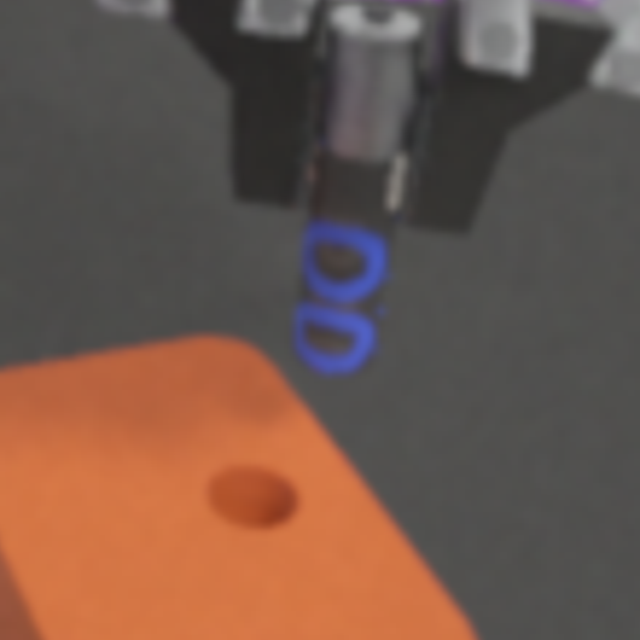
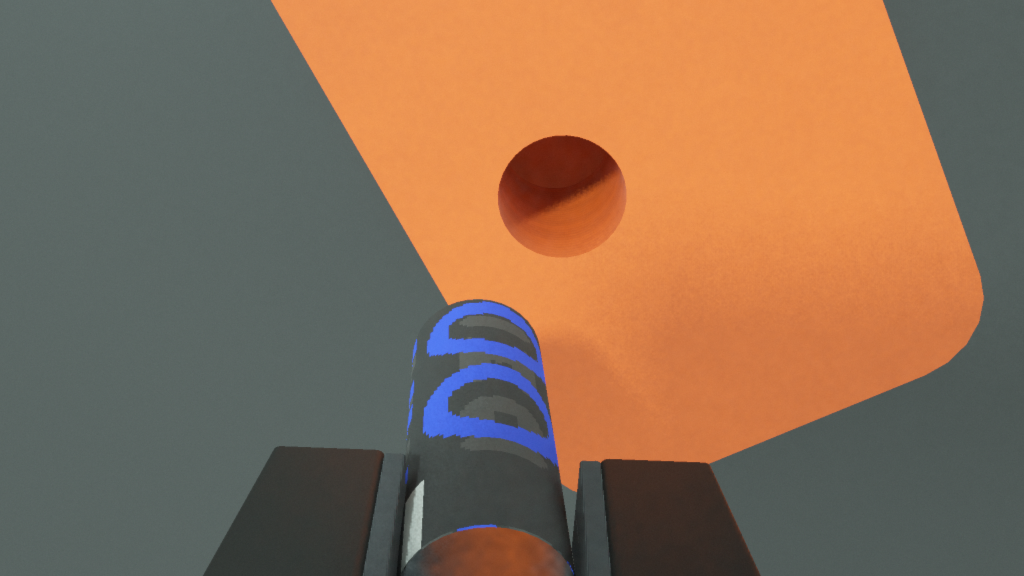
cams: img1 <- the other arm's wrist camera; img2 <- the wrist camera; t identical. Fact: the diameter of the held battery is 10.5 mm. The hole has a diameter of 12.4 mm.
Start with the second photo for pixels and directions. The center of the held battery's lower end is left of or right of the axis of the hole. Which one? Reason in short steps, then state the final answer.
Tip at [476, 354], hole at [562, 197]
Gap along the axis ≈ 18.7 mm
Pushed straight in, it lands at [483, 267]
Its miss has a component of 79.1 px left
Scale that way ≈ 10.25 px/mm
Offset = 79.1 / 10.25 = 7.7 mm
Answer: Left
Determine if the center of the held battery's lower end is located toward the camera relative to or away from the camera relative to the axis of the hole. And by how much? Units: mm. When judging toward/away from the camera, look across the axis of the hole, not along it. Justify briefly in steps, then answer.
The second photo: tip at [476, 354], hole at [562, 197]
The first photo: tip at [334, 353], hole at [252, 496]
Let g be the gap along the axis, d the offset away from the second photo's camera, and s the offset to the right in the second photo
s ≈ -7.7 mm
In the second photo it looks 11.9 mm out along the axis: 0.33 g + 0.94 d + 0.11 s = 11.9
In the first photo it looks 19.3 mm out along the axis: 0.75 g + 0.65 d - 0.08 s = 19.3
Solving: g = 18.9 mm, d = 6.9 mm
Answer: Away, 6.9 mm
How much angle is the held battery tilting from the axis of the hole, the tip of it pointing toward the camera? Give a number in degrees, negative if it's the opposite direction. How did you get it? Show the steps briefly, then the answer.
If it were straight, the held battery would be seen about 27° from end-on
It's seen about 29° from end-on
Its tail end leans 29 - 27 = 2° away from the camera, so its tip points toward the camera
Answer: 2
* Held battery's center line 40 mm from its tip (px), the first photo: [372, 53]
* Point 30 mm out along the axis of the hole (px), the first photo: [287, 302]
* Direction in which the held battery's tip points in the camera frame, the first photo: [-0.05, 0.79, 0.61]
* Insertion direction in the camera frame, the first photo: [-0.10, 0.77, 0.63]
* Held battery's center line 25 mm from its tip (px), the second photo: [484, 549]
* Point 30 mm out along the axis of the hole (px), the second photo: [578, 336]
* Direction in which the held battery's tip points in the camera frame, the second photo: [-0.05, -0.42, 0.91]
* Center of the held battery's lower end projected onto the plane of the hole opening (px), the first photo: [310, 466]
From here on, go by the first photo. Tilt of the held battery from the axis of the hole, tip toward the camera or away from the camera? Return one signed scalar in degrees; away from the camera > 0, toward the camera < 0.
-1
